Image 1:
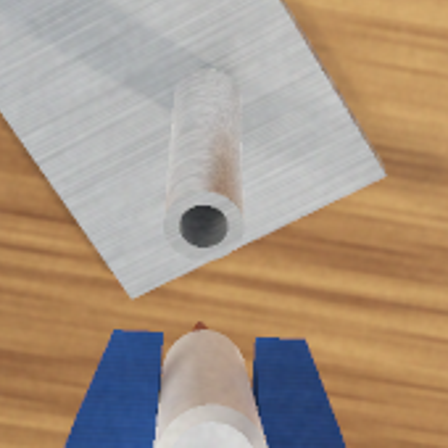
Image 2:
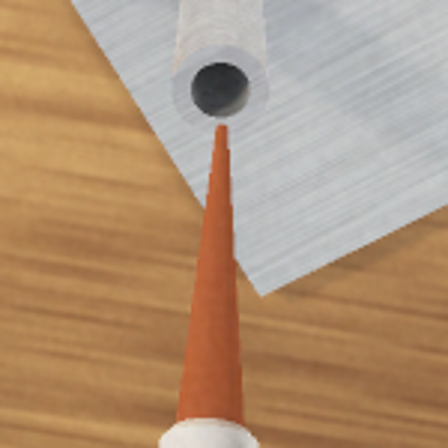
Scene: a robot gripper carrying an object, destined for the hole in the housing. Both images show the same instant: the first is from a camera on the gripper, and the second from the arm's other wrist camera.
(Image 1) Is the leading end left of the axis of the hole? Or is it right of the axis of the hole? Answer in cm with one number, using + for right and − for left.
-0.01

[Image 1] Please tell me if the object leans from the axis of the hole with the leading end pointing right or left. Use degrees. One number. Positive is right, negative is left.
-1

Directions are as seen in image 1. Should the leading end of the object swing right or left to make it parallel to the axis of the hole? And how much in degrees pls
1 degree right

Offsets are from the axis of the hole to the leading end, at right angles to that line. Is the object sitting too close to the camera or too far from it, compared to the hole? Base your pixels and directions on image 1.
Too far

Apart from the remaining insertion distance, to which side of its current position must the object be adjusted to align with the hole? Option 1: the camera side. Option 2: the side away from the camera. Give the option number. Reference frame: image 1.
1

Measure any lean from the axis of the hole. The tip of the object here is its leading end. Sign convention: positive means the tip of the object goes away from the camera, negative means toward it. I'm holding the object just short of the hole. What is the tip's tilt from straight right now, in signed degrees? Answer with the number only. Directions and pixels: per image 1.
32
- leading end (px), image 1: (199, 326)
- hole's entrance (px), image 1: (203, 226)
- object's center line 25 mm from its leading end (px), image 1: (202, 360)
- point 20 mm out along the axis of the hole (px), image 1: (200, 319)
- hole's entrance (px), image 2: (220, 90)
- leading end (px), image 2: (222, 127)
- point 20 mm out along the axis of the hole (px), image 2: (220, 164)
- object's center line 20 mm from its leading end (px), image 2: (215, 298)
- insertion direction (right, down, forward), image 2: [0.01, -0.27, 0.96]
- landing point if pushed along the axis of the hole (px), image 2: (222, 65)
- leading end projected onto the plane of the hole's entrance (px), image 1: (202, 245)

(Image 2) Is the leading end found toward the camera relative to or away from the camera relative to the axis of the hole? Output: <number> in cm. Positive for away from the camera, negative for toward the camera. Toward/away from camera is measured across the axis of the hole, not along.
-0.33

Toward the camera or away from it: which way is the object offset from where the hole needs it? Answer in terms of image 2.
Toward
